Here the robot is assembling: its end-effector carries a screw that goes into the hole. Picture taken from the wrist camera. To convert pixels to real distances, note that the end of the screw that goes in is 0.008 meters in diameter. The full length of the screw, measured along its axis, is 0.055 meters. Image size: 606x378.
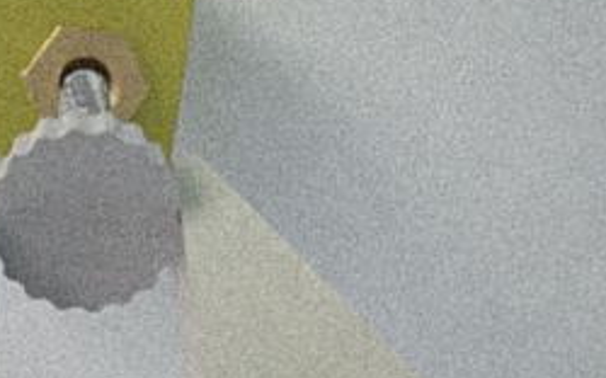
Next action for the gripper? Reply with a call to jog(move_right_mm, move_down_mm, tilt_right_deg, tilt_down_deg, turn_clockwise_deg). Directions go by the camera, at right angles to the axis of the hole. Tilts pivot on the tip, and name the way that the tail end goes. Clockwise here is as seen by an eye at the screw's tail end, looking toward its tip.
jog(0.0, 0.2, 0, 0, 0)
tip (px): (85, 93)
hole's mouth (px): (85, 84)
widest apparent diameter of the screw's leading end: 48 px
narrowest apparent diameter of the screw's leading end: 46 px
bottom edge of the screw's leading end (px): (85, 116)
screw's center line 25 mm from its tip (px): (85, 136)
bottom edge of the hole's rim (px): (85, 110)
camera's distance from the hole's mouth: 13.9 cm
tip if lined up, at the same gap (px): (85, 94)
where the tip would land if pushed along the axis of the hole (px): (85, 83)
